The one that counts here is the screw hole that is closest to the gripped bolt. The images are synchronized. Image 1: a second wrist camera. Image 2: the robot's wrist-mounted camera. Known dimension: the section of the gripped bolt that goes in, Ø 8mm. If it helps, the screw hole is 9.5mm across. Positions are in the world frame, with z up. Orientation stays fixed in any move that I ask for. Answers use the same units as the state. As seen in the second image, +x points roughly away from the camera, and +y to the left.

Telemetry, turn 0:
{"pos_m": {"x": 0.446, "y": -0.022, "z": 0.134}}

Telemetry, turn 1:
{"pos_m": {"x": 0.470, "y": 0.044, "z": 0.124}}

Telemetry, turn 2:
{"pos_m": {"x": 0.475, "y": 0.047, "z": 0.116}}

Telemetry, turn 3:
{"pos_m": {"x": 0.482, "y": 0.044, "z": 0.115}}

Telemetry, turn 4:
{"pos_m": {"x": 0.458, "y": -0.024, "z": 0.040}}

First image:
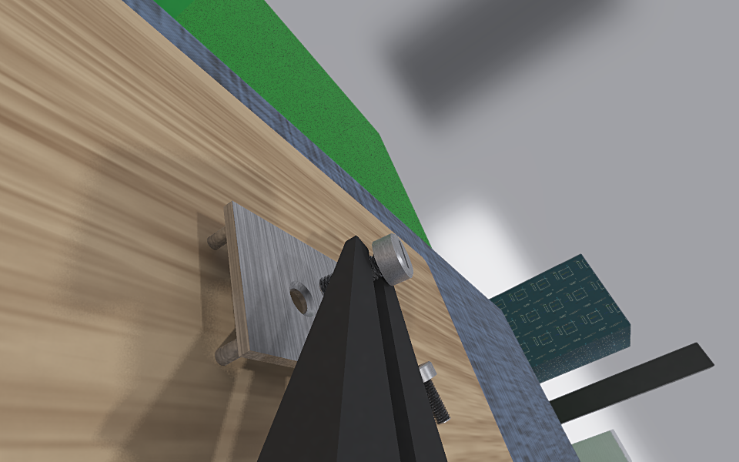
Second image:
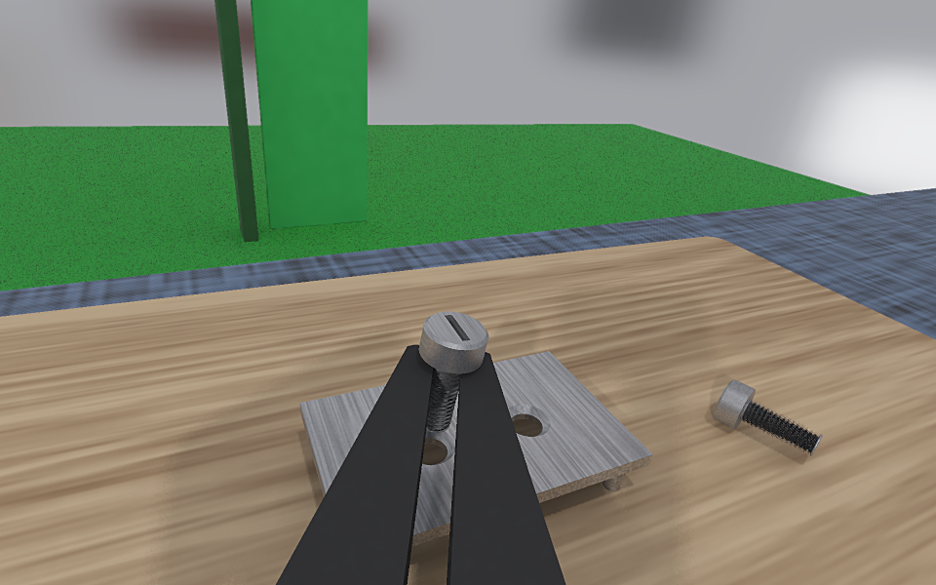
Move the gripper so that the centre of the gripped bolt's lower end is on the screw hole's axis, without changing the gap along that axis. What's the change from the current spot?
{"x": 0.001, "y": 0.001, "z": 0.000}
